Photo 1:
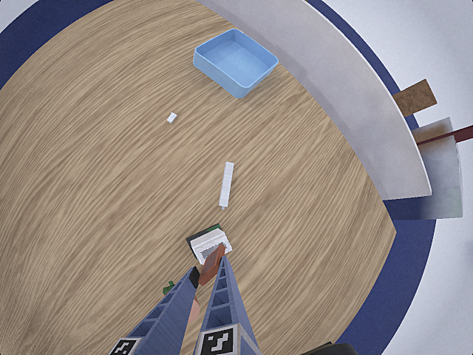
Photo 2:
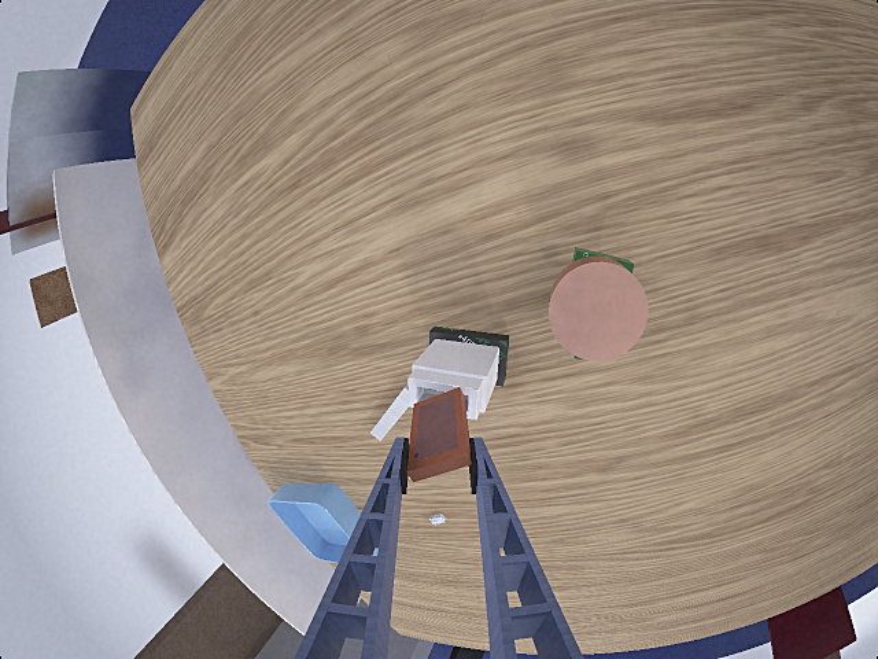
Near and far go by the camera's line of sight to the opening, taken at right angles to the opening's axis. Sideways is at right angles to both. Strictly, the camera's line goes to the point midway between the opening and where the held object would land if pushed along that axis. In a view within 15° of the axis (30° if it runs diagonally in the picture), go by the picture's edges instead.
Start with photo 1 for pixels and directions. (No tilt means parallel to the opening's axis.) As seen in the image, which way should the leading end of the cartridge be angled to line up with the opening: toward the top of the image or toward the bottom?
bottom

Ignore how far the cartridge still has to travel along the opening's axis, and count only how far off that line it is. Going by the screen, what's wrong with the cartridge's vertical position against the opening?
It's low

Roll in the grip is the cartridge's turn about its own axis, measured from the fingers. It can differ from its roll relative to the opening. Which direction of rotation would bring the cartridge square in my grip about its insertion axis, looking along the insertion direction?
Clockwise

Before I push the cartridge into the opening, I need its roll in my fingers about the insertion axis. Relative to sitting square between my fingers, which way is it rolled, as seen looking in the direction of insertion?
Counterclockwise

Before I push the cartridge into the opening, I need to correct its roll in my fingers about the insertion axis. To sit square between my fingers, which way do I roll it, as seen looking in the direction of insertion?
Clockwise

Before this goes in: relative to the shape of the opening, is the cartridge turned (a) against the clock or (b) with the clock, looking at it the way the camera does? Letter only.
a

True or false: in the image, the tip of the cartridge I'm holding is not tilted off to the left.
True
